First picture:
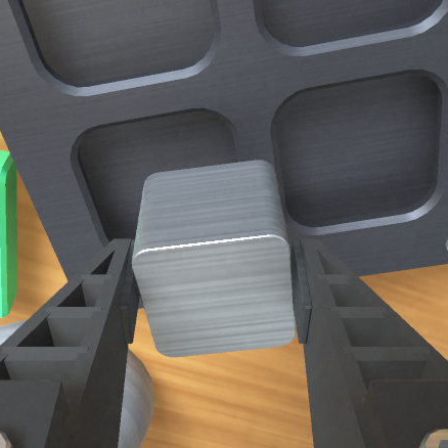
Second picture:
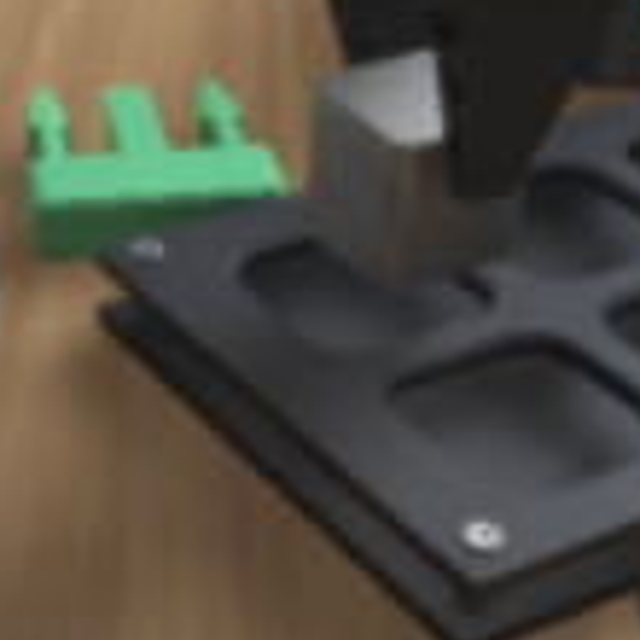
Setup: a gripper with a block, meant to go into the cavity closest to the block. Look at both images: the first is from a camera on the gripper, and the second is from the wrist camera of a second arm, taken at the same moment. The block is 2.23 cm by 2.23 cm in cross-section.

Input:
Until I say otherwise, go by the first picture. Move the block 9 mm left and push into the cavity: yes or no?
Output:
No. Roll the block 3° counterclockwise, as seen from its rear end. Then make that move, and slide it straight in.
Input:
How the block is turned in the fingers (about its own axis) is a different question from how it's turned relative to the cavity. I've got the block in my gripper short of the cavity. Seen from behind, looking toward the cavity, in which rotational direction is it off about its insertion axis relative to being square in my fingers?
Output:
Counter-clockwise
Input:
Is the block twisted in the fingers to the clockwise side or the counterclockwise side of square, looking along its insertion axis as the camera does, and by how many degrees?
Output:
the counterclockwise side, 8 degrees
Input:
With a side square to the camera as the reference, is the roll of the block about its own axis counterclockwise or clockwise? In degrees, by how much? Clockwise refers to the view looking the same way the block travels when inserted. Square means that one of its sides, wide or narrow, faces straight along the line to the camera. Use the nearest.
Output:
Counterclockwise, 6°
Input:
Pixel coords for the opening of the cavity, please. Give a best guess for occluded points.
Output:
(165, 192)
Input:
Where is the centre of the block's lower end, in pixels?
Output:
(215, 220)
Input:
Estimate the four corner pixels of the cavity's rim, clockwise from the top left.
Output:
(66, 137), (228, 108), (252, 241), (113, 262)
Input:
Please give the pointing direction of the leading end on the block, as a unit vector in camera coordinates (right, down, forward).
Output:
[-0.02, -0.62, 0.79]
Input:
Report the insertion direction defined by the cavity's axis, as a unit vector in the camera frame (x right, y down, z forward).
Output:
[-0.02, -0.62, 0.79]
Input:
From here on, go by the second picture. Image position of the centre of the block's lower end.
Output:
(407, 238)
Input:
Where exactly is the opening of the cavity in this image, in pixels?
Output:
(360, 279)
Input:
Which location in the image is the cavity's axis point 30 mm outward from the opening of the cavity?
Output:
(380, 86)
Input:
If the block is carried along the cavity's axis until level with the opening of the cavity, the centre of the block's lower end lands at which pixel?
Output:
(398, 310)
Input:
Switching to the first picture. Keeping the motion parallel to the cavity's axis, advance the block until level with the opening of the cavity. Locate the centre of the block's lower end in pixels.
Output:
(214, 186)
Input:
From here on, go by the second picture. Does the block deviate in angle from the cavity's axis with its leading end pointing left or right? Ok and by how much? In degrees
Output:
0°
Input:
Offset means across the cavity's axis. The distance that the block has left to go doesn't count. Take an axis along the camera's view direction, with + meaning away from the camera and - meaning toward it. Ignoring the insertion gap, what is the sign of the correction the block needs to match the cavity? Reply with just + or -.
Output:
+
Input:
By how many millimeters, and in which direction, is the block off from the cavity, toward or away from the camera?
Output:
8 mm toward the camera
